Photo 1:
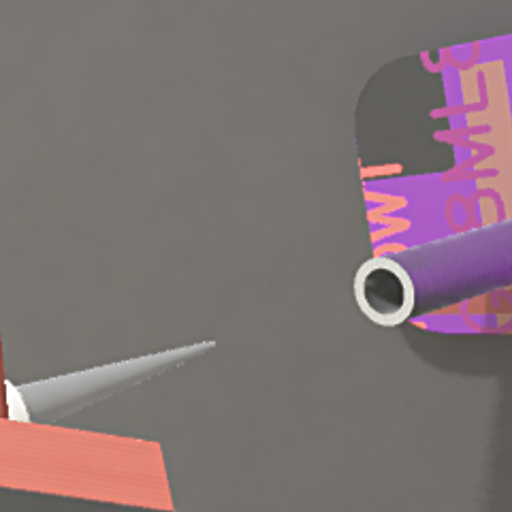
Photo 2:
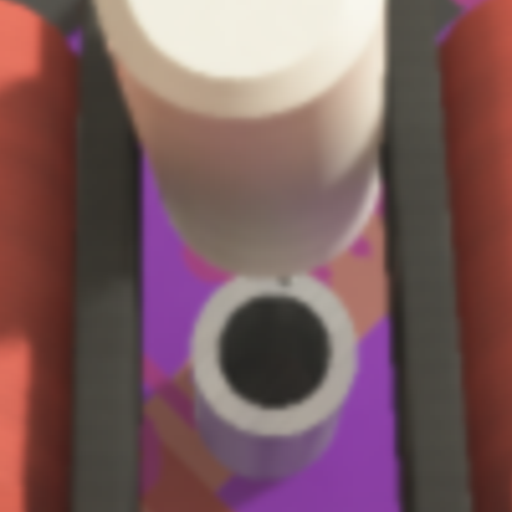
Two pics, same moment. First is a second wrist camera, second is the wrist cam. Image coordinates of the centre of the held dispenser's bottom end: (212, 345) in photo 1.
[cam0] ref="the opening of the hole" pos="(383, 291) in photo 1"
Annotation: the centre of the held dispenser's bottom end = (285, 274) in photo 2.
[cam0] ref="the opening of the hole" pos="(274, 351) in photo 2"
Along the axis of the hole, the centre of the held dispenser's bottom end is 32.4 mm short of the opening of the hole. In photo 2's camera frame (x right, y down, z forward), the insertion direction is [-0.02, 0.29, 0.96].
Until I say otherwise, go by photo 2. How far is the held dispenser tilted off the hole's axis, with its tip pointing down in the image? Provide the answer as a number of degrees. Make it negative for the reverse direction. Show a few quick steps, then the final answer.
Tip at (285, 274)
50 mm back along its center line: (254, 77)
If it were straight, that would be at (311, 86)
The difference has a component of 9.8 px up in the image
At about 29.45 px/mm, that's 9.8 / 29.45 = 0.3 mm
Its tail end leans asin(0.3 / 50) = 0° that way
Answer: 0

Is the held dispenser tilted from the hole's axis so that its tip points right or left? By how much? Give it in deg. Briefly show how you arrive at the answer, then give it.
Tip at (285, 274)
50 mm back along its center line: (254, 77)
If it were straight, that would be at (311, 86)
The difference has a component of 57.3 px left
At about 29.67 px/mm, that's 57.3 / 29.67 = 1.9 mm
Its tail end leans asin(1.9 / 50) = 2° that way, so its tip points right
Answer: right, 2 deg

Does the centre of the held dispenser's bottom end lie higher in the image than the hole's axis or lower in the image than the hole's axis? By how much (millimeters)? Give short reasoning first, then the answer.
Tip at (285, 274), hole at (274, 351)
Gap along the axis ≈ 32.4 mm
Pushed straight in, it lands at (274, 349)
Its miss has a component of 1.7 px up in the image
Scale that way ≈ 18.54 px/mm
Offset = 1.7 / 18.54 = 0.1 mm
Answer: higher, 0.1 mm

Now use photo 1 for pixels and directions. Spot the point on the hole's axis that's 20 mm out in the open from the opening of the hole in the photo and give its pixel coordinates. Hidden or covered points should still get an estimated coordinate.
(282, 323)

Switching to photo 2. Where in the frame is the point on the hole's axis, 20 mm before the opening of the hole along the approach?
(280, 308)

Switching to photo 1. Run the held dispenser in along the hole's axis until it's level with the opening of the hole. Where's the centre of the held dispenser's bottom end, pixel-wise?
(383, 291)
